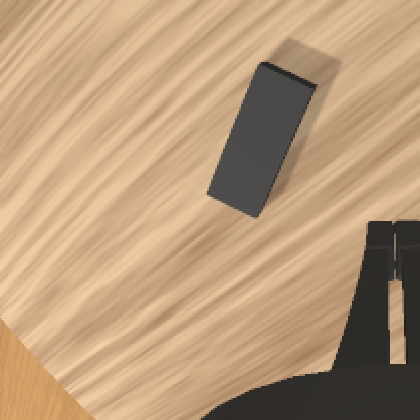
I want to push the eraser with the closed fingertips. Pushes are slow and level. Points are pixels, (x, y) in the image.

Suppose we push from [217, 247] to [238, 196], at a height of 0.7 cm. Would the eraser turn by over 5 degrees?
No
